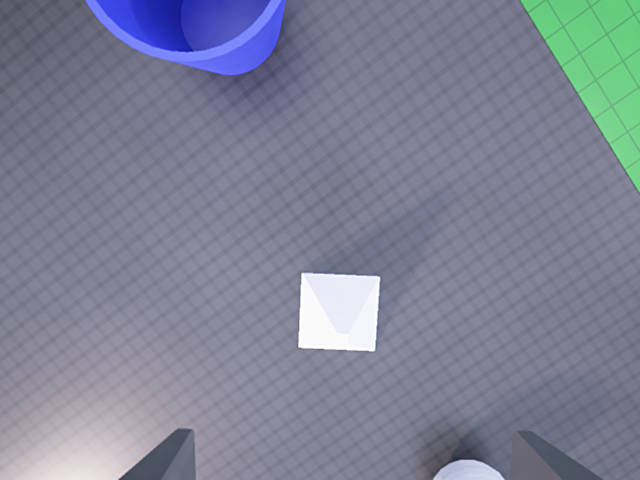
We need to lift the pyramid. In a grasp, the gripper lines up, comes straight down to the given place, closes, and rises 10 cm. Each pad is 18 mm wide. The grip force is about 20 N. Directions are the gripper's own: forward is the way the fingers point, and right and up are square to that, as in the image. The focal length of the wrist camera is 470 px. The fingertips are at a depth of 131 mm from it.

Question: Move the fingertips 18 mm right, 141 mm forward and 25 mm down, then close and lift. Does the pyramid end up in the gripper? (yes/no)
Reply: yes
